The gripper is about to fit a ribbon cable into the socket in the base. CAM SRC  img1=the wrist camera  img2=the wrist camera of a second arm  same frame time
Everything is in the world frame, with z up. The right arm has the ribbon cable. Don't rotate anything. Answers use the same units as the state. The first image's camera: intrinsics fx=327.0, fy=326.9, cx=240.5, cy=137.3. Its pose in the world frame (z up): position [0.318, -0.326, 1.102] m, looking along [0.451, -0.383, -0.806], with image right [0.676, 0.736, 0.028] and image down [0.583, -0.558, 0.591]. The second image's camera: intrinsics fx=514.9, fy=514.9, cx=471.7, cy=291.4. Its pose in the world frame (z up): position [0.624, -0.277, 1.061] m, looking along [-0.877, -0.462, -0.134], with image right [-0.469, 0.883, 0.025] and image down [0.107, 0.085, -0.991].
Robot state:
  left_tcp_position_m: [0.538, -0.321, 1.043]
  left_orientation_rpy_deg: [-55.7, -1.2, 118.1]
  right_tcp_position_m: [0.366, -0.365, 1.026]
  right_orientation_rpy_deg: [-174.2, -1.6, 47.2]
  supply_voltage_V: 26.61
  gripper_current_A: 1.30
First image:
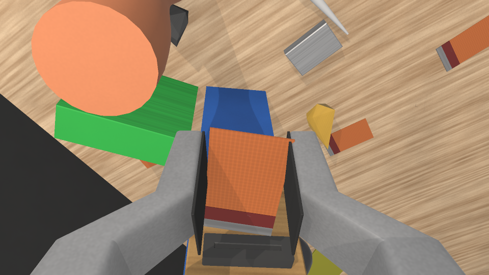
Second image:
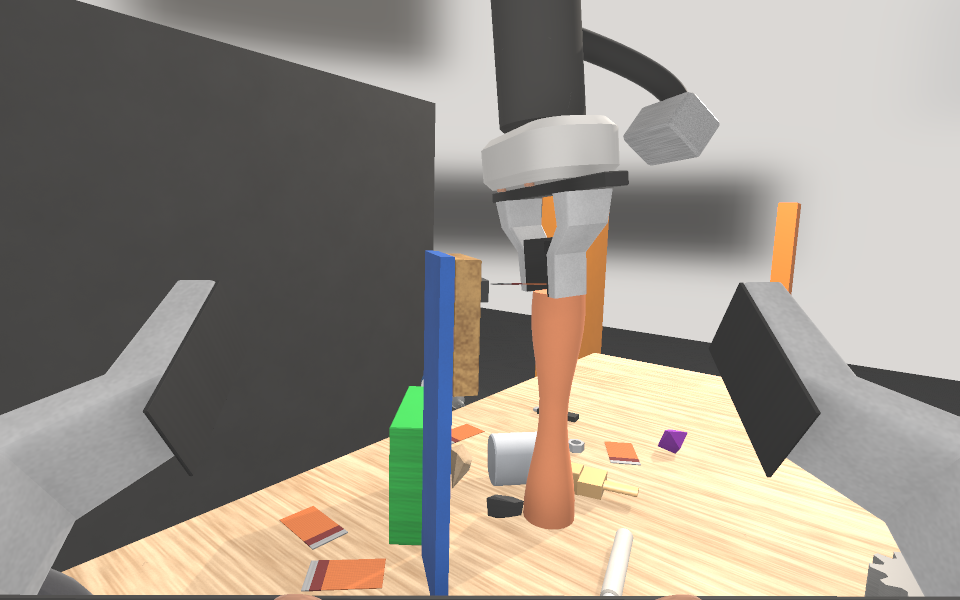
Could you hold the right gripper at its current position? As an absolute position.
[0.366, -0.365, 1.026]
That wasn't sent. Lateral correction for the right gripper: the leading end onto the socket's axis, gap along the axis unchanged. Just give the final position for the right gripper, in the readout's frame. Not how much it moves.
[0.370, -0.362, 1.025]
